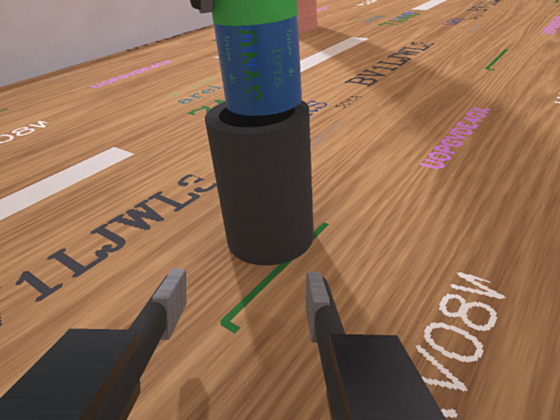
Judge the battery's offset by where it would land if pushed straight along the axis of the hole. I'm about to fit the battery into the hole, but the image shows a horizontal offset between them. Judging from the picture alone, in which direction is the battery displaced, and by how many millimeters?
Right, 4 mm.
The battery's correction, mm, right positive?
-4 mm
